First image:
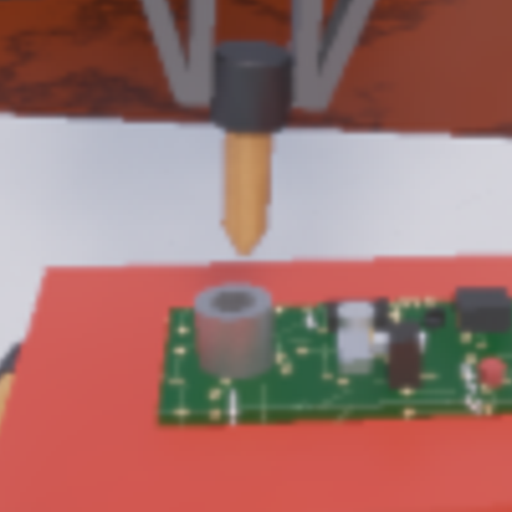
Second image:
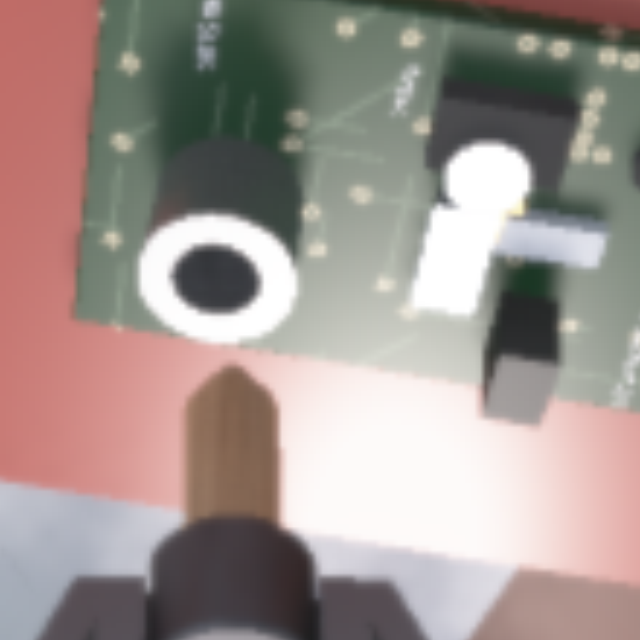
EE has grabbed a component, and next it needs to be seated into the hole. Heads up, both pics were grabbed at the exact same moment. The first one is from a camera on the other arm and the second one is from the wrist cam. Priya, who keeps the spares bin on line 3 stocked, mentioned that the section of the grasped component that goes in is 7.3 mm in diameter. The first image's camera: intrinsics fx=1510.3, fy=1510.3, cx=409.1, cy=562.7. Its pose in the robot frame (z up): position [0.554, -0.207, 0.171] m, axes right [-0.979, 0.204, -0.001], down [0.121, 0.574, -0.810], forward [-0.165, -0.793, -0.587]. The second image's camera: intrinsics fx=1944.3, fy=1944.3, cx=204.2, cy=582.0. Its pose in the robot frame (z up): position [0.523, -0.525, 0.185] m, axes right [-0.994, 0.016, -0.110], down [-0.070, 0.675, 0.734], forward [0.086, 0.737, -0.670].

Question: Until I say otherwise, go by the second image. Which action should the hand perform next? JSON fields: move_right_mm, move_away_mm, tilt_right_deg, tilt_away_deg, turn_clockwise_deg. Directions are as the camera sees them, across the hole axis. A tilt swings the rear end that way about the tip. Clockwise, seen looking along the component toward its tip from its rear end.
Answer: {"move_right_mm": -2.3, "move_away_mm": -1.7, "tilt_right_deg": -6, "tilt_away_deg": 1, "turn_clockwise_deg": 0}
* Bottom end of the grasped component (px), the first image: (244, 253)
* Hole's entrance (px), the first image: (233, 301)
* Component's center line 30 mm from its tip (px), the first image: (252, 57)
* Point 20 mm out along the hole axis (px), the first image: (223, 180)
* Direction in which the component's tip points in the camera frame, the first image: [-0.10, 0.82, 0.56]
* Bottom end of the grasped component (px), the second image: (231, 375)
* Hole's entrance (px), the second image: (216, 280)
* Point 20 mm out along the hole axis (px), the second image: (187, 453)
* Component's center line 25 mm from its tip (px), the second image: (232, 617)
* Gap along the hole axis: 8.9 mm
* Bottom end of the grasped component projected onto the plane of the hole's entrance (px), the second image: (242, 301)
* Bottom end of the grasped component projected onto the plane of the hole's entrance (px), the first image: (247, 305)
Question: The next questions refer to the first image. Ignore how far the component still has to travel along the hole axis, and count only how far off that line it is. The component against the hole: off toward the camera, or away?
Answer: toward the camera
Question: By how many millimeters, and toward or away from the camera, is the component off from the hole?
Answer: 1.8 mm toward the camera.
